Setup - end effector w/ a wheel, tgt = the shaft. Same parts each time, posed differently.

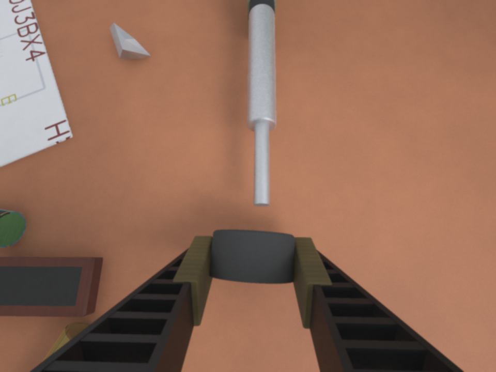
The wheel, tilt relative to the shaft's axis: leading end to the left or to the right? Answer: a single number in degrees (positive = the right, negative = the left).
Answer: 3
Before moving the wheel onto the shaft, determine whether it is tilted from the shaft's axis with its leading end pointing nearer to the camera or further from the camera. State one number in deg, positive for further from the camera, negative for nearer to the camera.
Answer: -2
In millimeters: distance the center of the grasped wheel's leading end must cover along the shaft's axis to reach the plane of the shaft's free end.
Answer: 12.5 mm

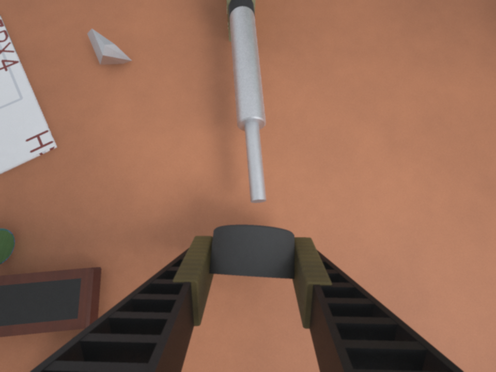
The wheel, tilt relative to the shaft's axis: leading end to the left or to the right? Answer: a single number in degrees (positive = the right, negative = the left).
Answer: 8
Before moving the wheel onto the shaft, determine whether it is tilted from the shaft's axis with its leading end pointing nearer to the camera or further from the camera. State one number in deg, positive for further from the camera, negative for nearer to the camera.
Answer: 4
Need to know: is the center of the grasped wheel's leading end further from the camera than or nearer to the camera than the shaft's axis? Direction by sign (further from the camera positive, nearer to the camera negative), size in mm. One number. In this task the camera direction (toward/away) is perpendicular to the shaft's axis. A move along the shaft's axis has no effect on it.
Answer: -2.8
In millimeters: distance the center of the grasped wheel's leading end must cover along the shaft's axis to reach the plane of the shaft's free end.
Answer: 14.2 mm

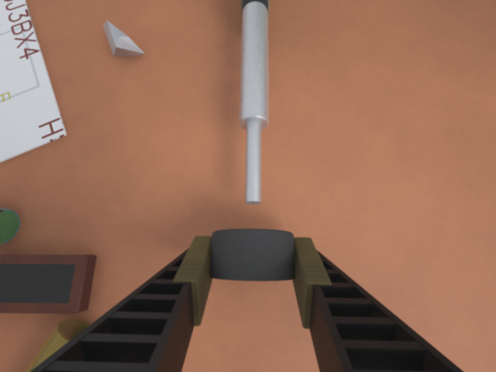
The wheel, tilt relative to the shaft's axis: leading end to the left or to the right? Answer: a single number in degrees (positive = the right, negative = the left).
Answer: 0
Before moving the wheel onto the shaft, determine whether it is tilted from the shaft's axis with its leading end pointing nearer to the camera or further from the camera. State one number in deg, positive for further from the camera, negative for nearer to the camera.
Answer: 0
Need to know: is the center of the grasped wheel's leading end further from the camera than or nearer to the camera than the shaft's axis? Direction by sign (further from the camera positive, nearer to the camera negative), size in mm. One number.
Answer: 0.0
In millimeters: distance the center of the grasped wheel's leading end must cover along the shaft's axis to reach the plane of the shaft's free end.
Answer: 13.3 mm

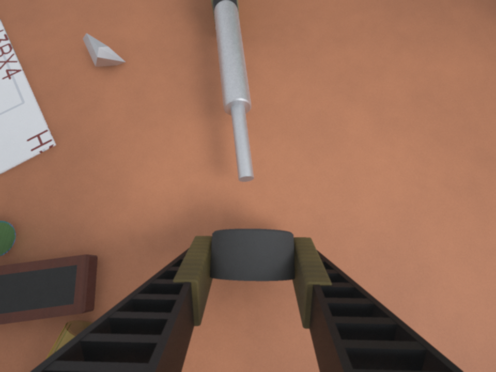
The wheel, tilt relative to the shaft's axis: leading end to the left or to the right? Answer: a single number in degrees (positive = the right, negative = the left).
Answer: 8
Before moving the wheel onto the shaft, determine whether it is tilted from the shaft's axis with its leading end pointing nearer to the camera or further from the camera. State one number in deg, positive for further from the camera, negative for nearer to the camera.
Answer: -3
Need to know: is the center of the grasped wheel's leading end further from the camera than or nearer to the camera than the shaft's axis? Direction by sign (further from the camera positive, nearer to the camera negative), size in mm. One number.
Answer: -0.1
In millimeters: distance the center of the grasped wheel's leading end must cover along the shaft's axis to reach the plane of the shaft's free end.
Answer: 25.3 mm
